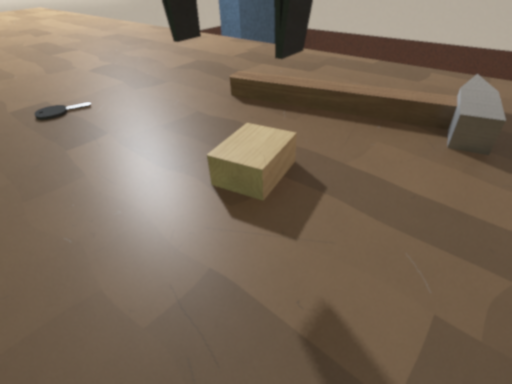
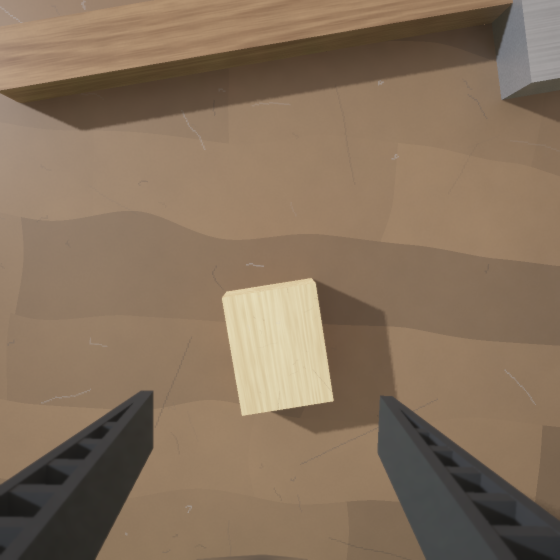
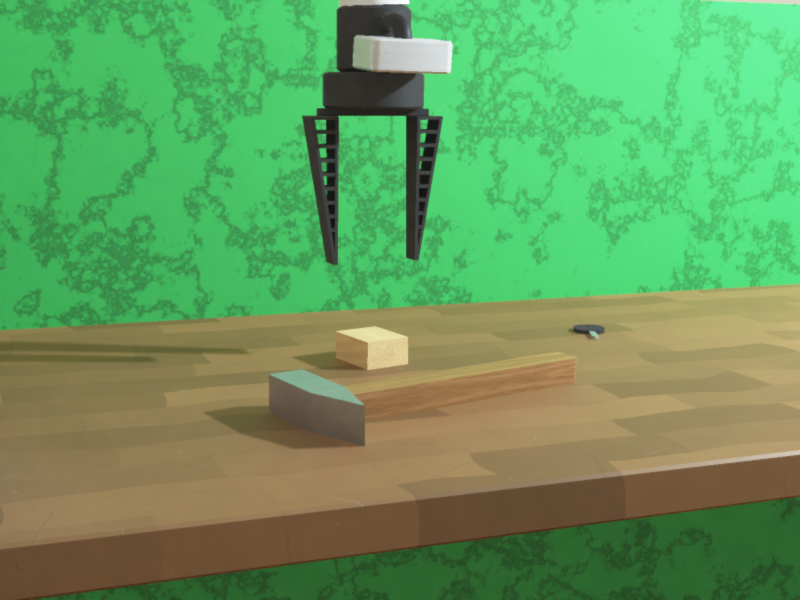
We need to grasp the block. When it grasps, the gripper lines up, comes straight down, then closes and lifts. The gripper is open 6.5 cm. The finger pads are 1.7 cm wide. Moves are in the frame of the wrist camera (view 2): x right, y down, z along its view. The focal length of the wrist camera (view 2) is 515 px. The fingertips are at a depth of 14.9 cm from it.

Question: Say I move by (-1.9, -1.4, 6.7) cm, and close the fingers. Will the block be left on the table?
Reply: Yes
